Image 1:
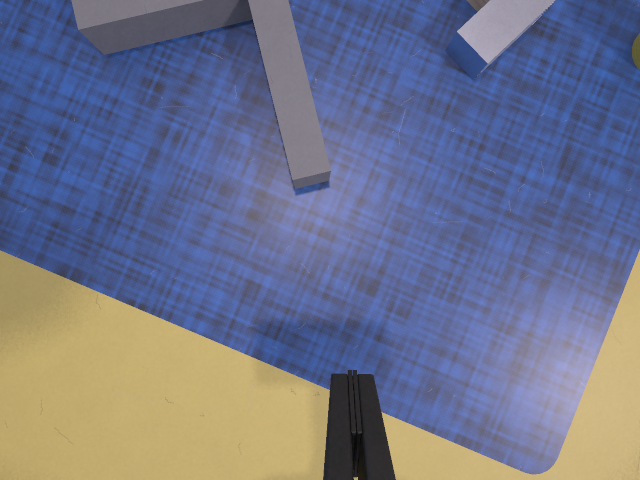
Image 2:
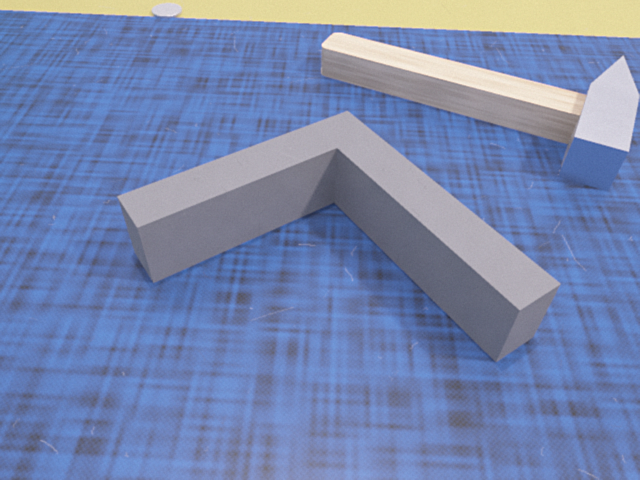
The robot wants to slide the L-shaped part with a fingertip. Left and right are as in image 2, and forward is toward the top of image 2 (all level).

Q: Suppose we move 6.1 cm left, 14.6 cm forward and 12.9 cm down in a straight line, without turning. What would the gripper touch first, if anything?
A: Nothing
